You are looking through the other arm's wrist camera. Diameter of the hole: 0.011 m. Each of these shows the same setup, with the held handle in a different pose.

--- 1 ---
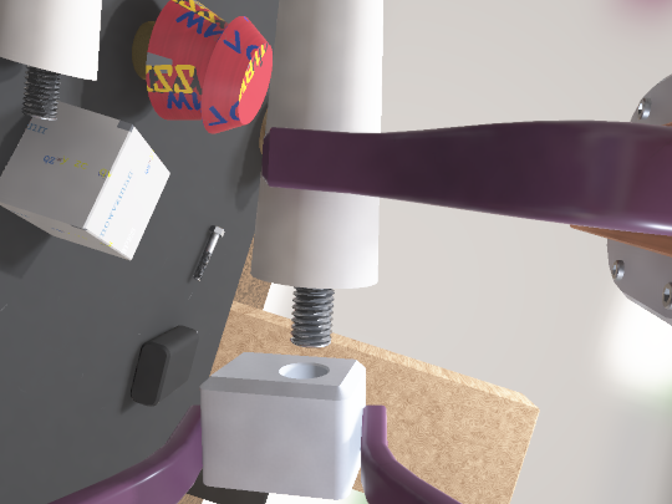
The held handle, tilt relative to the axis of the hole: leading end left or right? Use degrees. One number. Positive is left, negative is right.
3
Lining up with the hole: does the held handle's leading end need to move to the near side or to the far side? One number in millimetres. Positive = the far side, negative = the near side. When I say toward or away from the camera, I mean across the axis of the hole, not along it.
0.3
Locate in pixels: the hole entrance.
(304, 370)
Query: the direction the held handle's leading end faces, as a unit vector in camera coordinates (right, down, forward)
[-0.08, 0.98, 0.17]

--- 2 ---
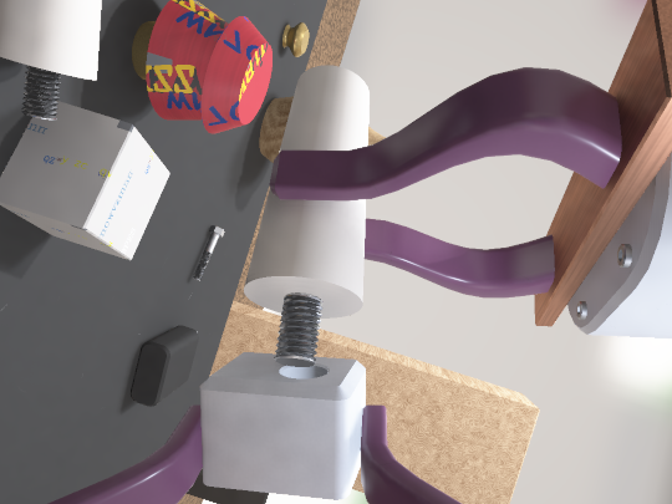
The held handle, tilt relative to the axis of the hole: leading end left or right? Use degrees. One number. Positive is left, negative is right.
8
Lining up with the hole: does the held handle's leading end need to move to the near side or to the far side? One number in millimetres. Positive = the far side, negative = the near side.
1.7
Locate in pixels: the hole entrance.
(304, 370)
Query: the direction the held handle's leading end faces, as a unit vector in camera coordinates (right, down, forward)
[-0.08, 0.92, -0.38]

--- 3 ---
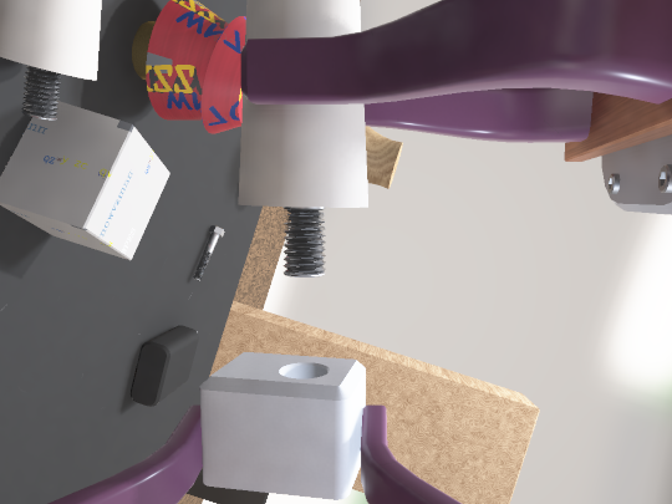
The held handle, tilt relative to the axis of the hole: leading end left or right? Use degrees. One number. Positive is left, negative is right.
0
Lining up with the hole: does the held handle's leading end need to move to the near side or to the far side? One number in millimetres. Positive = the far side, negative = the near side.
0.0
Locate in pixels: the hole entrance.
(304, 370)
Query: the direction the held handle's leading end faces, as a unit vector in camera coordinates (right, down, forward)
[-0.02, 0.99, 0.16]

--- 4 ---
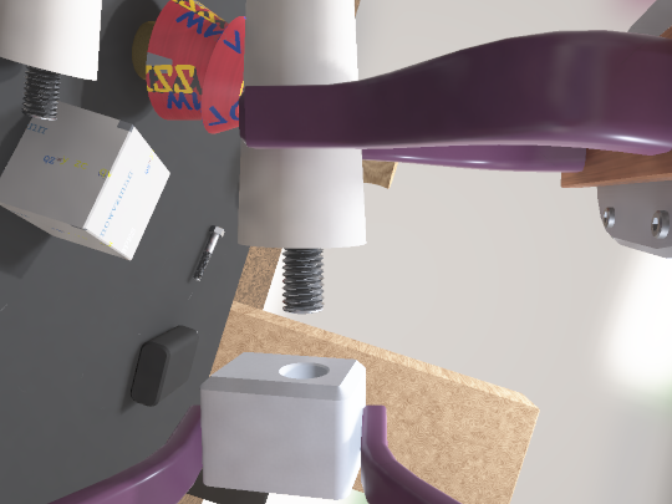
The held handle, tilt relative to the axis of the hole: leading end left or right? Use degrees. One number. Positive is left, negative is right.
0
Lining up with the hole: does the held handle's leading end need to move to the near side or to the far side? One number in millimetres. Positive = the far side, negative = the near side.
-0.1
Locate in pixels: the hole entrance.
(304, 370)
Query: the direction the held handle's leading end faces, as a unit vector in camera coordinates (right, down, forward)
[-0.02, 0.99, 0.16]

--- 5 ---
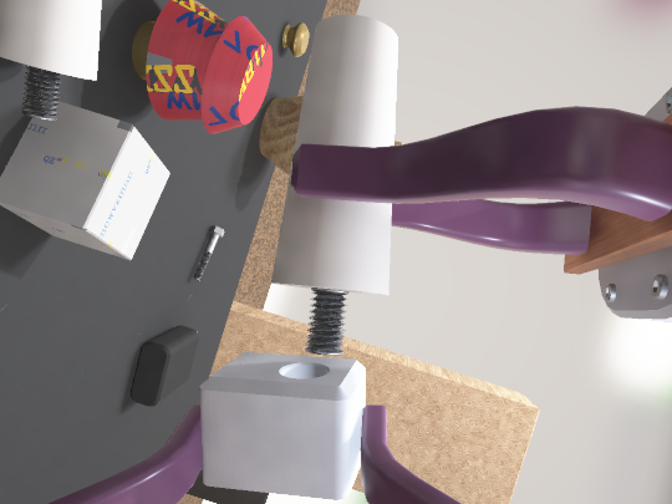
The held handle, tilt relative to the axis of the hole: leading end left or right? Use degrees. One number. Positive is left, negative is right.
6
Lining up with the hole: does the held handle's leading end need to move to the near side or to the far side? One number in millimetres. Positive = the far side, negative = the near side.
-4.5
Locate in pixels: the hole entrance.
(304, 370)
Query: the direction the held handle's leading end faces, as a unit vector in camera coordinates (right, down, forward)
[-0.10, 0.99, -0.04]

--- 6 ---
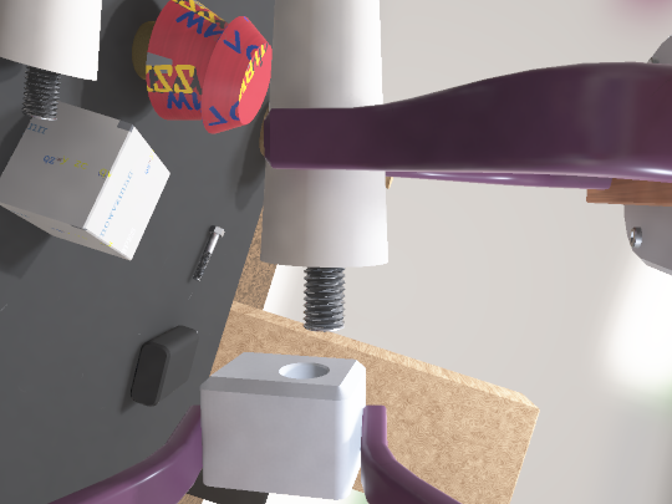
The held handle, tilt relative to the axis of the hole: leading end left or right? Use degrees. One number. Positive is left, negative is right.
0
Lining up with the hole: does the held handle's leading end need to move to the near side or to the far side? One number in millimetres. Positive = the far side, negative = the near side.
1.2
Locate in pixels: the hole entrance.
(304, 370)
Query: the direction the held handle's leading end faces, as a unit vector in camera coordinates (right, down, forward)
[-0.03, 0.99, 0.14]

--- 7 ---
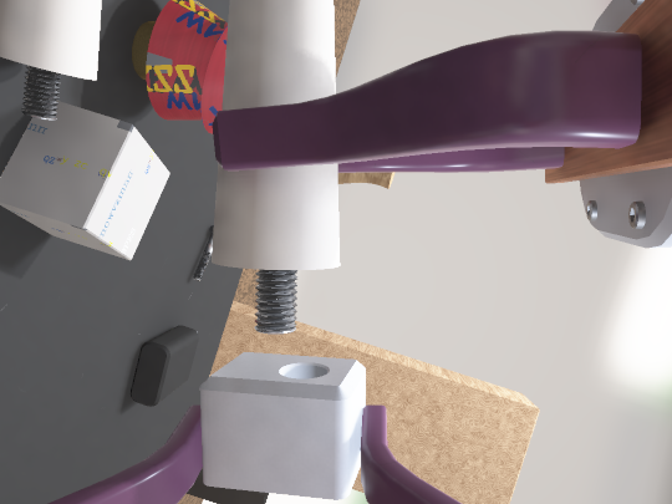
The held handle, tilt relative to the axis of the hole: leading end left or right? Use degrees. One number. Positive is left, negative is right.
2
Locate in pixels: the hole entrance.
(304, 370)
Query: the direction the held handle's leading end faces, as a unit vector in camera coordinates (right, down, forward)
[-0.05, 0.99, 0.13]
